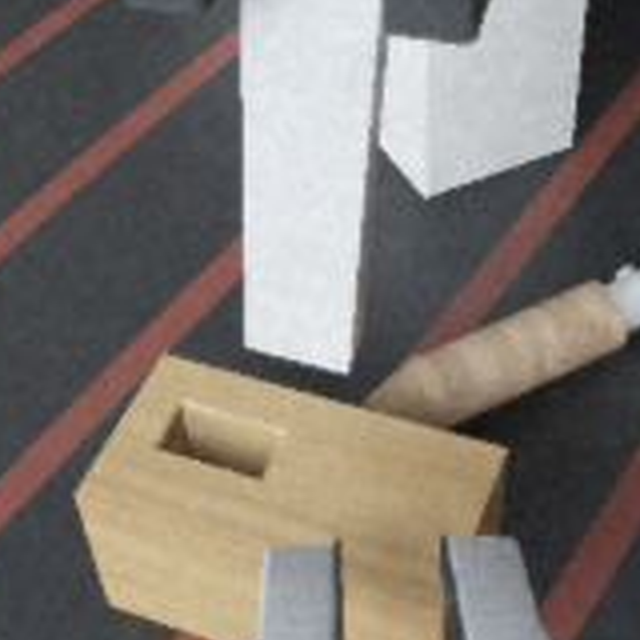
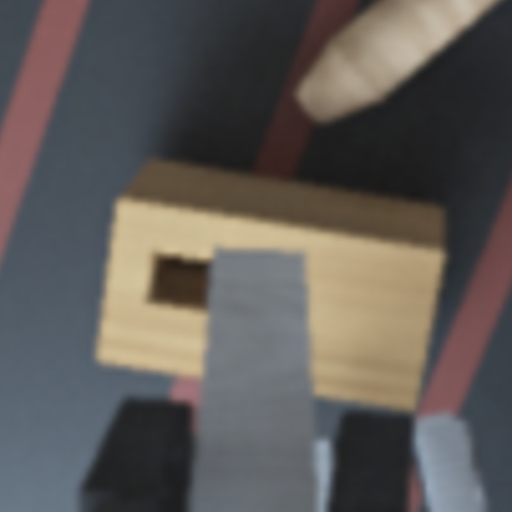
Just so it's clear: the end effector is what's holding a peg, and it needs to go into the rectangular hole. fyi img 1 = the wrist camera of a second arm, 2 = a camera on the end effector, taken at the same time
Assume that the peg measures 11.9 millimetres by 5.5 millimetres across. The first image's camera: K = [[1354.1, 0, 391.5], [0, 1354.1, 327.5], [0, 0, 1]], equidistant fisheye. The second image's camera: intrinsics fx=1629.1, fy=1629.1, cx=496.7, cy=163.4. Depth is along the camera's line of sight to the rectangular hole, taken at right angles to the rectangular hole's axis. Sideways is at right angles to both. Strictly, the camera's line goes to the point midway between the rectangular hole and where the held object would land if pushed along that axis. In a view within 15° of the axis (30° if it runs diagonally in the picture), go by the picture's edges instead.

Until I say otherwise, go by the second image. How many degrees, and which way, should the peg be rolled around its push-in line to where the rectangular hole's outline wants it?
5° clockwise.
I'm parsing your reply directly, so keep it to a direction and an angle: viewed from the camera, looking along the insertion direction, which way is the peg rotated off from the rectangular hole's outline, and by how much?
counterclockwise 5°
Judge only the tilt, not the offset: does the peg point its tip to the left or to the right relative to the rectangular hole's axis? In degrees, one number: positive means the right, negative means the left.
-7
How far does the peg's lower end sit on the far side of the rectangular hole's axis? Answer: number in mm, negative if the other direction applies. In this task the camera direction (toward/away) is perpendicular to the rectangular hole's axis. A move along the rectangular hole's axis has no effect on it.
-9.3
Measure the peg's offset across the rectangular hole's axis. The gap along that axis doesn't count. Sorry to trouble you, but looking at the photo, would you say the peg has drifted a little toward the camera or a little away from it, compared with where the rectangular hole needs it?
toward
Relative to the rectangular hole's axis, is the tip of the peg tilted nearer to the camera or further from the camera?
nearer
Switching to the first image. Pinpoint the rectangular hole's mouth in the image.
[220, 439]
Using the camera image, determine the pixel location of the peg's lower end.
[304, 341]
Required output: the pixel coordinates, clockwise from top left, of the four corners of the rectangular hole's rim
[182, 402], [284, 432], [260, 477], [156, 445]
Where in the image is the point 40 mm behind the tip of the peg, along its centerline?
[315, 77]
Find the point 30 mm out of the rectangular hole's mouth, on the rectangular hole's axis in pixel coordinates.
[191, 253]
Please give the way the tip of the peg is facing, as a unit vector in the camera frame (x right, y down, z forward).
[-0.07, 0.60, 0.79]
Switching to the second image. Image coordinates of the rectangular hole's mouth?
[200, 284]
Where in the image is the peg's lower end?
[258, 268]
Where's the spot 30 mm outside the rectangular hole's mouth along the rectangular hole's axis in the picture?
[164, 359]
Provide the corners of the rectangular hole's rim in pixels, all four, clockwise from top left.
[154, 251], [253, 267], [245, 316], [148, 300]
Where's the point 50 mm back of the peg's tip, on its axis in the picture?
[255, 458]
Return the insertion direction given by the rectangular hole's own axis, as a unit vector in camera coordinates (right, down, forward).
[-0.03, -0.23, 0.97]
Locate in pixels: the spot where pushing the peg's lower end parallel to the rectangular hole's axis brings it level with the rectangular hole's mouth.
[268, 241]
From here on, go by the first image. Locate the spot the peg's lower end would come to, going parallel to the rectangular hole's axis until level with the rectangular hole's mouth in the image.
[309, 411]
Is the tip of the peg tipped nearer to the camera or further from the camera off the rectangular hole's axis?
further
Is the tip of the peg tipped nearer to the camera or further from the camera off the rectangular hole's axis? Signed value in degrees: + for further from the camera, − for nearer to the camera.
+7
